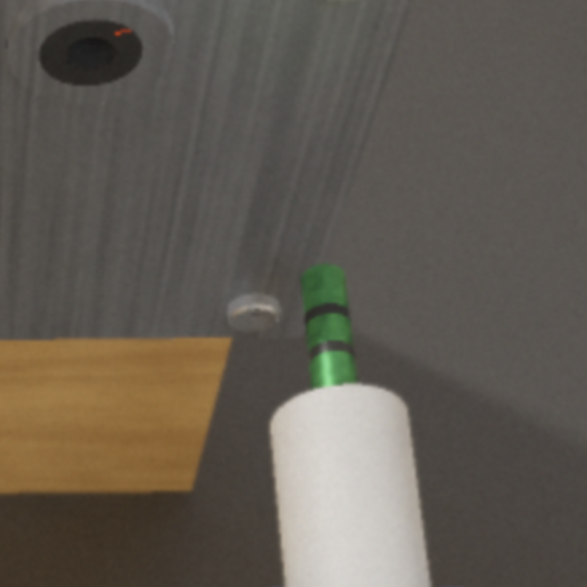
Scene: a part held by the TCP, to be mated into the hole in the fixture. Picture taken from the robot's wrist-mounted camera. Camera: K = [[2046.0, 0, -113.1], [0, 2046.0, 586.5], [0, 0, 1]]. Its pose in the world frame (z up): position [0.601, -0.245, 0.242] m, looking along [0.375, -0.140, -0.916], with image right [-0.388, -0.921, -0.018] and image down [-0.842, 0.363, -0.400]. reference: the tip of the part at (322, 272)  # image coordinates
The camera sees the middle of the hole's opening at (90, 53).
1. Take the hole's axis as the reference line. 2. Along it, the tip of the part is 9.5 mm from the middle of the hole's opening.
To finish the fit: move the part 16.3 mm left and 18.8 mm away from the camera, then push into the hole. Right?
No. That move goes the wrong way. Tilt the part's tail end 4 degrees away from the camera, pivoting on its tip. Move the part 16.3 mm left and 18.8 mm toward the camera. Then guide it straight in.
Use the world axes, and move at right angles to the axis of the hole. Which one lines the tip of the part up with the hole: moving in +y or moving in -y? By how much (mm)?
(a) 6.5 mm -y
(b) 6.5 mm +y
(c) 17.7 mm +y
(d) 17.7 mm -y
c
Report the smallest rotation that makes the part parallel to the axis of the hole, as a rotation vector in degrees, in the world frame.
[-1, -3, 0]
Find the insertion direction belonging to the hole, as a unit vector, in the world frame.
[0.92, -0.39, 0.00]
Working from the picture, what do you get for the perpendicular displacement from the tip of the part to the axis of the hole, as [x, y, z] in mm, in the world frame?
[7.4, 17.7, 15.7]
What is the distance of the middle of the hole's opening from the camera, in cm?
15.9 cm
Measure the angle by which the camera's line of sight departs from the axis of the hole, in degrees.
52 degrees
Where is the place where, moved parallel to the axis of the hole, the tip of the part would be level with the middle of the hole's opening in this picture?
(311, 172)
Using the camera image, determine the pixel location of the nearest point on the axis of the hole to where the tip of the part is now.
(96, 159)
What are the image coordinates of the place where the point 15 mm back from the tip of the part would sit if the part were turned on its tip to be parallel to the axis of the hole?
(339, 438)
